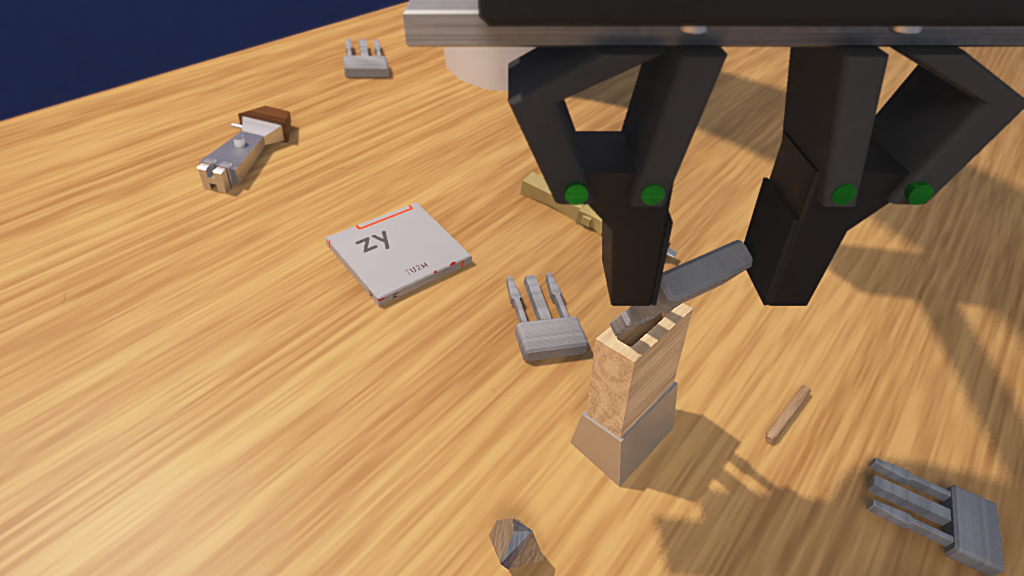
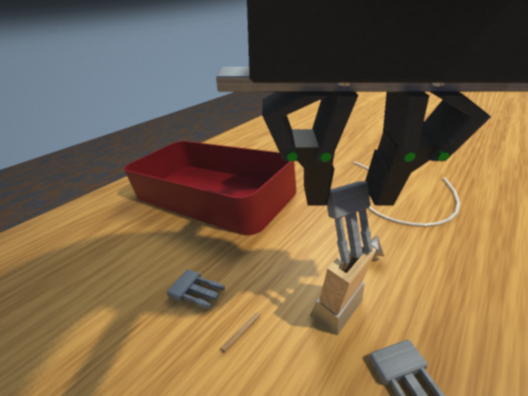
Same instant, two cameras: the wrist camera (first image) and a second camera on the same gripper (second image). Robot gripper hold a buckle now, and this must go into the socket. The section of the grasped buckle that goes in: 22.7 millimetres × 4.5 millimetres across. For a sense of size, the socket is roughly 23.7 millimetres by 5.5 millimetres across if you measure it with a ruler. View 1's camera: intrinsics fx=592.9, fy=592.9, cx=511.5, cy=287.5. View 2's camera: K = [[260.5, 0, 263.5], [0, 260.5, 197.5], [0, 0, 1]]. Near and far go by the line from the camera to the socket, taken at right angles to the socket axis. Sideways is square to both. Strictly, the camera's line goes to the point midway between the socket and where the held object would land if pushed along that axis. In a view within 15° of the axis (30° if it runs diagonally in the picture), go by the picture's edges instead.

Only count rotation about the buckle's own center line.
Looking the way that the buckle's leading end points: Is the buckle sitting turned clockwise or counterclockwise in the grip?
counterclockwise
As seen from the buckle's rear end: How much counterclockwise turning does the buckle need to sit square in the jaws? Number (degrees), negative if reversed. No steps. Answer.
-26
